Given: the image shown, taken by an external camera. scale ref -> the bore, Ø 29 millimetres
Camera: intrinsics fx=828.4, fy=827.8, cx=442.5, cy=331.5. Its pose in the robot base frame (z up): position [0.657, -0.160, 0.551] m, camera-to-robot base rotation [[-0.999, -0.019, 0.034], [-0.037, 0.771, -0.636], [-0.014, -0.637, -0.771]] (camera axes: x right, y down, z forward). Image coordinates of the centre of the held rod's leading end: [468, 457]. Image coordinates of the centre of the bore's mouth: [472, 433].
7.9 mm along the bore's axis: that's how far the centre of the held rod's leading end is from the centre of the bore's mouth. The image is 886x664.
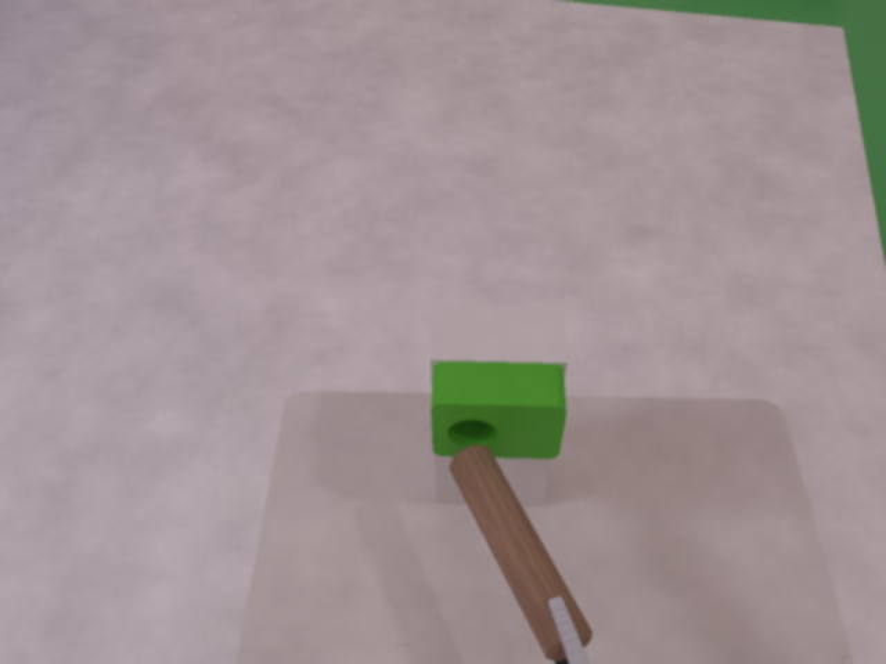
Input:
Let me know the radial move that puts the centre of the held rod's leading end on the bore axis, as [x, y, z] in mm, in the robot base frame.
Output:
[-2.0, 0.0, 13.3]
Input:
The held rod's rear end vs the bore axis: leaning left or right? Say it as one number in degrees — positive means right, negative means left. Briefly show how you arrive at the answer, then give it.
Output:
Leading end at [468, 457]
50 mm back along its center line: [506, 527]
If it were straight, that would be at [466, 536]
The difference has a component of 39.5 px right
At about 1.82 px/mm, that's 39.5 / 1.82 = 21.7 mm
Its rear end leans asin(21.7 / 50) = 26° that way, so its leading end points left
Final answer: +26
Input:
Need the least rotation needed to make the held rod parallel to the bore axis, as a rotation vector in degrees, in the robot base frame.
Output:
[-2, 0, -26]
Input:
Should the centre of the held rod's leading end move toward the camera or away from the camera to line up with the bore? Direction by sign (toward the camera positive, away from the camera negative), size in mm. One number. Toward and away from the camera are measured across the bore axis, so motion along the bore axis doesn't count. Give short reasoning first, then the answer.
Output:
Leading end at [468, 457], bore at [472, 433]
Gap along the axis ≈ 7.9 mm
Pushed straight in, it lands at [468, 445]
Its miss has a component of 12.2 px away from the camera
Scale that way ≈ 0.91 px/mm
Offset = 12.2 / 0.91 = 13.4 mm
Final answer: +13.4
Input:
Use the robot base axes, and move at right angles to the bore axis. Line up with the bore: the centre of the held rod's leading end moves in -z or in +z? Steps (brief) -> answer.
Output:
Move right ≈ 2.0 mm, along [-1.00, 0.00, 0.00]
Move away from the camera ≈ -13.3 mm, along [0.00, 0.00, -1.00]
z: 2.0 × 0.0 + -13.3 × -1.0 = 13.3 mm
Final answer: +z
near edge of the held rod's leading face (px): [468, 446]
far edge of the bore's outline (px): [471, 446]
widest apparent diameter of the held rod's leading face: 38 px
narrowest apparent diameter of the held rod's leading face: 19 px
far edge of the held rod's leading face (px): [468, 467]
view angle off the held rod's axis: 61 deg
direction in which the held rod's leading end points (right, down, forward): [-0.40, -0.68, 0.61]
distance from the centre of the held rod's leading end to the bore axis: 13.5 mm
